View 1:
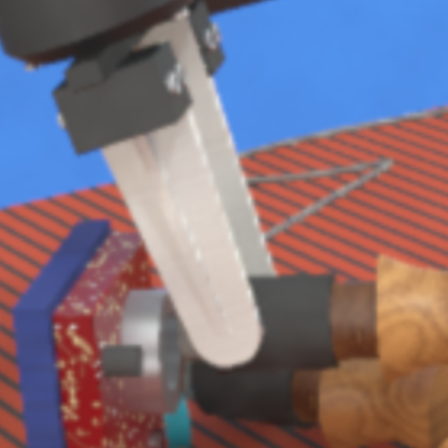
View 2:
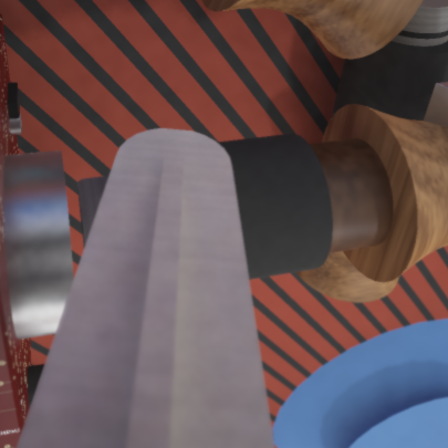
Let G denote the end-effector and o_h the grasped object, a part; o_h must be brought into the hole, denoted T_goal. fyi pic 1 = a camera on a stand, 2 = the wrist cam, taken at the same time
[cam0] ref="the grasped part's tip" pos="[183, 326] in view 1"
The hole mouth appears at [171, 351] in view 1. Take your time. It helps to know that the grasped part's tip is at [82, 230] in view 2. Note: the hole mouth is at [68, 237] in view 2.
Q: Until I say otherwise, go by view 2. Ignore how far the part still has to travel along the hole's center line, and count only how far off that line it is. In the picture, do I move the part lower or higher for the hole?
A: Move it lower in the picture.

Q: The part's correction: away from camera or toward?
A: Away from the camera.

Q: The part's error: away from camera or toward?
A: Toward the camera.

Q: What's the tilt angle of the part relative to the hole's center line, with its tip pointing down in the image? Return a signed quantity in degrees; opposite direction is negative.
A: 1

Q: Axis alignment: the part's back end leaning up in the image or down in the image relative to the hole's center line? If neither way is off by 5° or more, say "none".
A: none

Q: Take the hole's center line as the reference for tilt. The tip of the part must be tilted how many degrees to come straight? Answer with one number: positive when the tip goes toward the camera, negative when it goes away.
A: +2°

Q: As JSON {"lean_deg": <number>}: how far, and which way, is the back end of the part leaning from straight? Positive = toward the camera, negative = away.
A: {"lean_deg": 2}

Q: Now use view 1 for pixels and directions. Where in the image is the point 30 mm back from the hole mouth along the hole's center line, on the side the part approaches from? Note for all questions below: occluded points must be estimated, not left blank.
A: [290, 349]

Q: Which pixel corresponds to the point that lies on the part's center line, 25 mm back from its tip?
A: [282, 322]

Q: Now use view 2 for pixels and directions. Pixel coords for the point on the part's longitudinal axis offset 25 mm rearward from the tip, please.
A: [227, 210]

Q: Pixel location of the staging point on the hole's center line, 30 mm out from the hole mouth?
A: [229, 218]

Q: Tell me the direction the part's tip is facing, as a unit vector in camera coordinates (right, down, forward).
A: [-0.98, 0.10, -0.18]

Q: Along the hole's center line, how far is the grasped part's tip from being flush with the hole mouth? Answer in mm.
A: 2 mm

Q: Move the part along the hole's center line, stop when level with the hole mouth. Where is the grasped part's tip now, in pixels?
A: [68, 232]

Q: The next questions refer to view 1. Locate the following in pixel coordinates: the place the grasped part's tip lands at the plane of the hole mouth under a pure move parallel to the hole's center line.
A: [174, 326]
